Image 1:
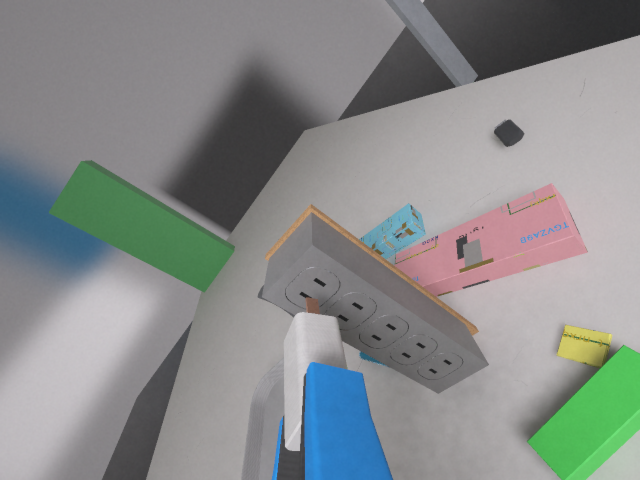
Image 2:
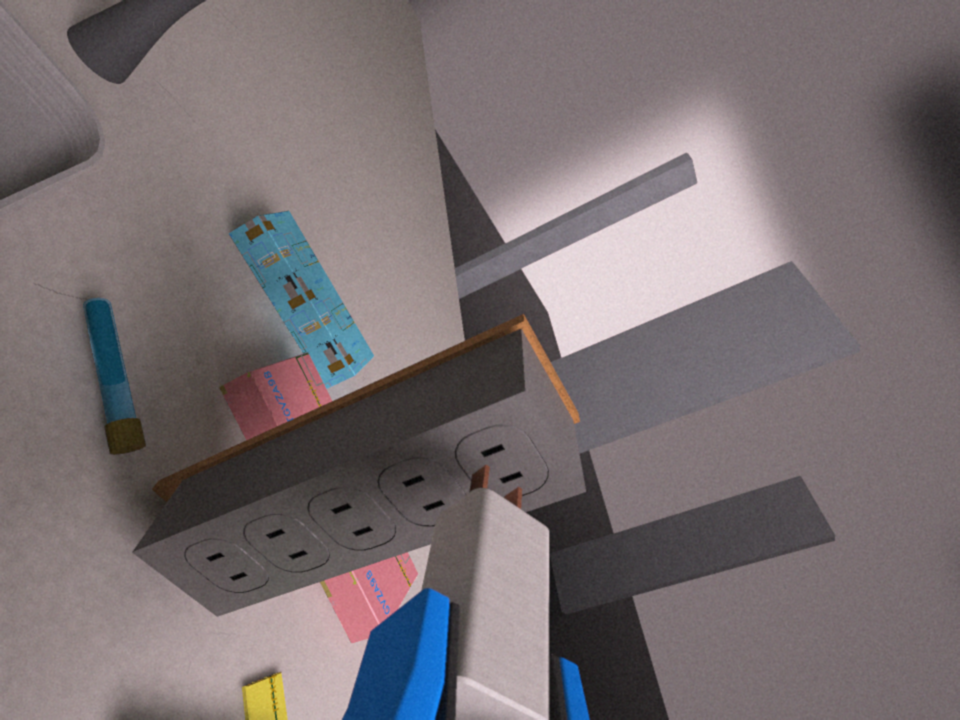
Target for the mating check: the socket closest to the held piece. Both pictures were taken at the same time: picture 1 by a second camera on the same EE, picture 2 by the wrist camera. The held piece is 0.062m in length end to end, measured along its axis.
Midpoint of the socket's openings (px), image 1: [312, 289]
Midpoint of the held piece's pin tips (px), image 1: [307, 306]
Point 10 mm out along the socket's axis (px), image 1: [312, 302]
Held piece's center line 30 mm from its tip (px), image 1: [312, 357]
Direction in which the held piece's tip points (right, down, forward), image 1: [-0.11, -0.57, 0.81]
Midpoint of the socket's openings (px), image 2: [502, 464]
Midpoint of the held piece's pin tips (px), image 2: [497, 480]
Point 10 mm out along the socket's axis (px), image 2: [502, 487]
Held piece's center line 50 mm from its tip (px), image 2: [478, 655]
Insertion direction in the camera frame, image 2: [0.04, -0.53, 0.85]
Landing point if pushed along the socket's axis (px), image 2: [497, 455]
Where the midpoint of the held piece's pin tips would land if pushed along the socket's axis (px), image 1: [307, 293]

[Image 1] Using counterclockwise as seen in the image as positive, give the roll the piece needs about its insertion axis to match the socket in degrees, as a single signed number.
-21

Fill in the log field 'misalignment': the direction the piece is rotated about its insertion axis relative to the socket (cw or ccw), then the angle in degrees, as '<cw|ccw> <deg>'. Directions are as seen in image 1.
ccw 21

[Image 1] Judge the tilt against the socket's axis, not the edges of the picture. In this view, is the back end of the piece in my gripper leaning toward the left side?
No

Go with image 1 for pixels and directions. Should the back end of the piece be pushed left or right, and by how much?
Left, 4°

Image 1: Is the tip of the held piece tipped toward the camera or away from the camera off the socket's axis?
Toward

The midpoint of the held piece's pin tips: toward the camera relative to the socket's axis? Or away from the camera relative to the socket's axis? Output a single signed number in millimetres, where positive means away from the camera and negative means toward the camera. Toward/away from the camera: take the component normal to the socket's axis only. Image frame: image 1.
2.7

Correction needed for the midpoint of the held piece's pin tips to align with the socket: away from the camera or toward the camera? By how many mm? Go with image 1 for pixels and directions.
Toward, 2.7 mm

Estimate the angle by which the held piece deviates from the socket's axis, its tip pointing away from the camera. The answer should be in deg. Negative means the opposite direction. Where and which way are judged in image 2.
-3

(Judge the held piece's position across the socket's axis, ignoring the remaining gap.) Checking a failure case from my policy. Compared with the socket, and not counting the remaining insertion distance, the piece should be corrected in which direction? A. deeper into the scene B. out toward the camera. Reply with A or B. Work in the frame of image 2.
A

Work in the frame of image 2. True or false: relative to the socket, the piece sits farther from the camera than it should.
False
